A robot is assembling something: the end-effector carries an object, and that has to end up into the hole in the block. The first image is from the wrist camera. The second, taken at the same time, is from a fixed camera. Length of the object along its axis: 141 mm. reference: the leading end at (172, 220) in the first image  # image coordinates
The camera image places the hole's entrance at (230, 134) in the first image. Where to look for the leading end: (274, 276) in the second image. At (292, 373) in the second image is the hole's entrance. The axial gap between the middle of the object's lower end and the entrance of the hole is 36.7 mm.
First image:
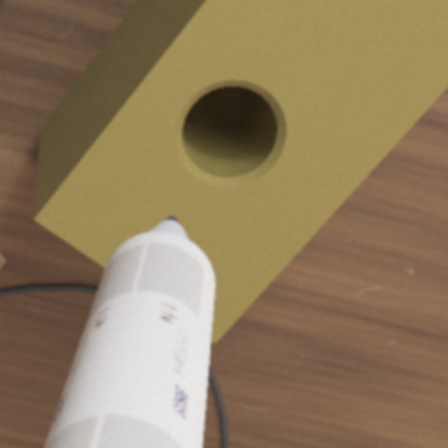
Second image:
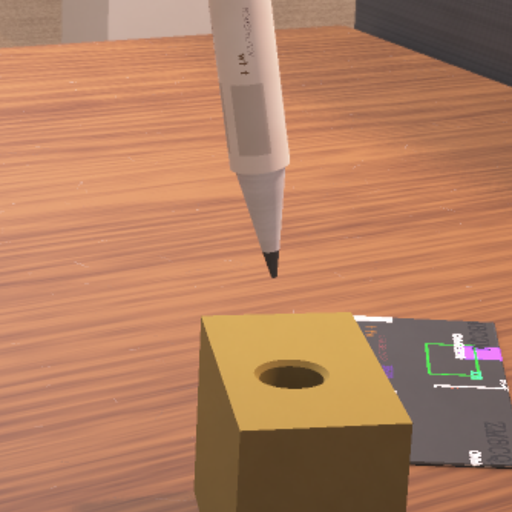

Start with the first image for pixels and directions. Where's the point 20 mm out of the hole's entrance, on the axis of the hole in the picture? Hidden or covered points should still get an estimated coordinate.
(242, 167)
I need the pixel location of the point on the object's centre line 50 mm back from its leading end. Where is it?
(151, 318)
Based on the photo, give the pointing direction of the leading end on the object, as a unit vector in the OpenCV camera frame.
[0.14, -0.37, 0.92]
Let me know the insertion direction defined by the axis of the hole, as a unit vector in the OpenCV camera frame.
[0.00, -0.46, 0.89]
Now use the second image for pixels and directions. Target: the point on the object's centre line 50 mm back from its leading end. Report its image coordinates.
(254, 117)
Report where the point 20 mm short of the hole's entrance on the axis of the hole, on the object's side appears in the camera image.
(295, 313)
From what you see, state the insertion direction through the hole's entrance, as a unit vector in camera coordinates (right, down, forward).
[-0.09, 0.96, 0.26]
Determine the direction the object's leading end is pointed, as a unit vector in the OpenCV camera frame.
[0.07, 0.95, 0.31]
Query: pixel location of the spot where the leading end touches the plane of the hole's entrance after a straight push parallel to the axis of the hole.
(268, 390)
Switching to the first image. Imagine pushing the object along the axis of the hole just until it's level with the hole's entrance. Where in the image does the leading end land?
(159, 153)
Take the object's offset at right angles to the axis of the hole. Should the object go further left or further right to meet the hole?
right
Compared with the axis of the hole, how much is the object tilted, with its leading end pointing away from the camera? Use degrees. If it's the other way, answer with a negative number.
8
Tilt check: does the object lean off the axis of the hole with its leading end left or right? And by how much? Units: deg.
Right, 6°
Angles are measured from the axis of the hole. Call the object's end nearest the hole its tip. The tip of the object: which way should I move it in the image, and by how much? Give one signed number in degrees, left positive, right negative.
6°
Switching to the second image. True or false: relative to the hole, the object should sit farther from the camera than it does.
True
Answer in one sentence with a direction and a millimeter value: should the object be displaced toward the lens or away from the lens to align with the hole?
It should be displaced 14 mm away from the lens.
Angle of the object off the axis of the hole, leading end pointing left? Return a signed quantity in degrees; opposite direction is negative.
-9
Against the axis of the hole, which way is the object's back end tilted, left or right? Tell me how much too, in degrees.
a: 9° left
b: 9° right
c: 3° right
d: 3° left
a
